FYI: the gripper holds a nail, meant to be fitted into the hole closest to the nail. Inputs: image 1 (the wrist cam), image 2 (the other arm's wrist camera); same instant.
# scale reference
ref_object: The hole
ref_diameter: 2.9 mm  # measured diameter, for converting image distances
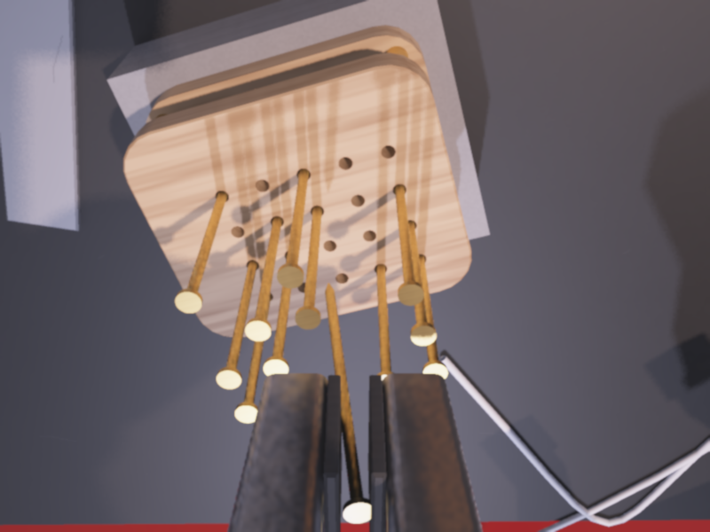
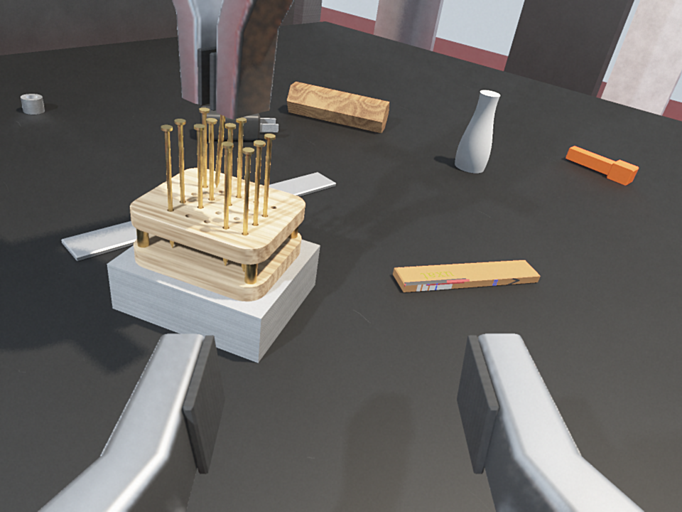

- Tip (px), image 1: [328, 283]
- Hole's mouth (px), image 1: [330, 246]
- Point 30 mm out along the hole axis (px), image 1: [325, 335]
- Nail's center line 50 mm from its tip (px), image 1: [354, 483]
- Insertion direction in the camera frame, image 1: [0.00, -0.55, 0.83]
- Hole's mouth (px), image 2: [218, 212]
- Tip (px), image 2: [216, 188]
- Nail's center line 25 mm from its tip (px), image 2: [221, 132]
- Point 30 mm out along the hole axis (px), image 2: [219, 146]
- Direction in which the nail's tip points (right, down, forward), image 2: [-0.21, 0.78, 0.59]
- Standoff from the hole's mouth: 12.2 mm
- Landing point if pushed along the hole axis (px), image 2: [216, 213]
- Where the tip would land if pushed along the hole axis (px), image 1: [330, 250]
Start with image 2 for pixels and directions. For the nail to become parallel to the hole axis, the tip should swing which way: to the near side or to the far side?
Near side
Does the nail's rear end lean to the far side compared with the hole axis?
No
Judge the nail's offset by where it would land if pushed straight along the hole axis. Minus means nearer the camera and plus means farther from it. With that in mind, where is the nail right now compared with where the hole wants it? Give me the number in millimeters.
-0.8 mm
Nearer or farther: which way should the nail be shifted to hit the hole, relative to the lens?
Farther
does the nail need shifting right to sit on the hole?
yes
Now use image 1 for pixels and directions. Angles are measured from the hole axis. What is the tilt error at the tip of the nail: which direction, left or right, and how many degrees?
Left, 6.0°
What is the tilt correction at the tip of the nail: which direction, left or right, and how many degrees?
Right, 6.0°
